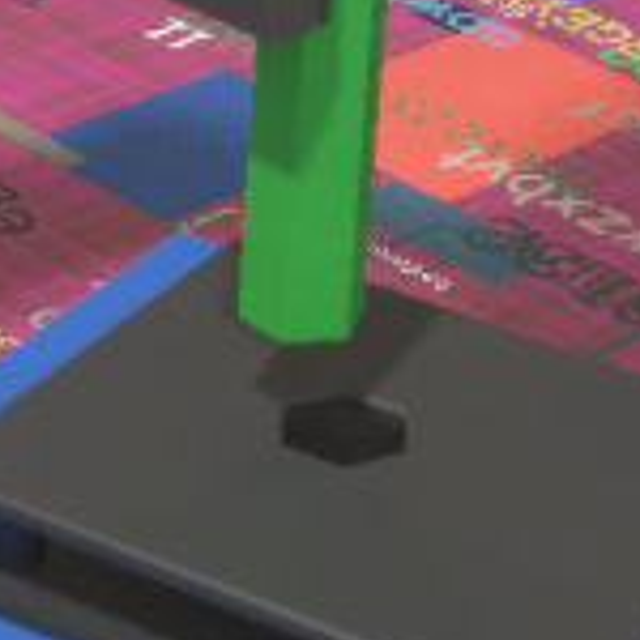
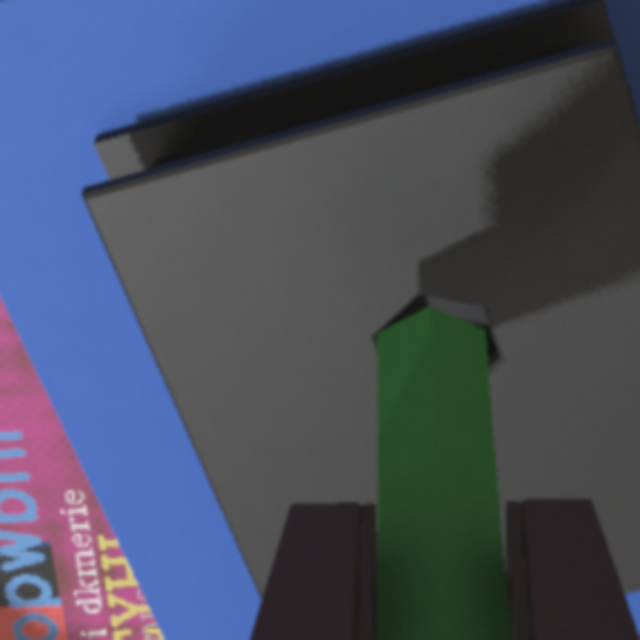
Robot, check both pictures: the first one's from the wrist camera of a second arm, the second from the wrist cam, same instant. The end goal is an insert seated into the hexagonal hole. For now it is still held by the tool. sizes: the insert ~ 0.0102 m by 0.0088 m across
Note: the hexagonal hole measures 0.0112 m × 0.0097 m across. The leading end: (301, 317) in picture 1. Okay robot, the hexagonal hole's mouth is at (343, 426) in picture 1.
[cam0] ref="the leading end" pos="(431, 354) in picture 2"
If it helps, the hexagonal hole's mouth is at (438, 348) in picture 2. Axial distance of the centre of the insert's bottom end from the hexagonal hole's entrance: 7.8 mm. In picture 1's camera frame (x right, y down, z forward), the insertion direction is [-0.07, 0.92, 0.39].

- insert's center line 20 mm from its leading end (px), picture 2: (438, 511)
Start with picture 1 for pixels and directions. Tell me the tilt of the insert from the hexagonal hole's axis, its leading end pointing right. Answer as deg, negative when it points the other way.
0
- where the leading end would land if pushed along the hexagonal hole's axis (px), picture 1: (294, 403)
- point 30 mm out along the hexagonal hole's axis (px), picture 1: (371, 84)
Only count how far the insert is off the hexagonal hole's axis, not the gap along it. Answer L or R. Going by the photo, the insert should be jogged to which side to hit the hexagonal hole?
R
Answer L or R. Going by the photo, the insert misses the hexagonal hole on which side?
L
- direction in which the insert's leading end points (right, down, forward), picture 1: [-0.07, 0.92, 0.39]
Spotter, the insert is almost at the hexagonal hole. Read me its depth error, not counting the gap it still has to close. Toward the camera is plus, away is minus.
-2.9 mm
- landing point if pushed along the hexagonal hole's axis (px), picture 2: (429, 301)
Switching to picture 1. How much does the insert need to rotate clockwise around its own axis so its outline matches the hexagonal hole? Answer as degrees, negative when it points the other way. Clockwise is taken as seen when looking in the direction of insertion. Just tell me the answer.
-16
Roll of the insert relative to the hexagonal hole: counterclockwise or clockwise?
clockwise
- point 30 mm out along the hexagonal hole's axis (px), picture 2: (449, 582)
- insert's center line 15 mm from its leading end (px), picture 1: (313, 147)
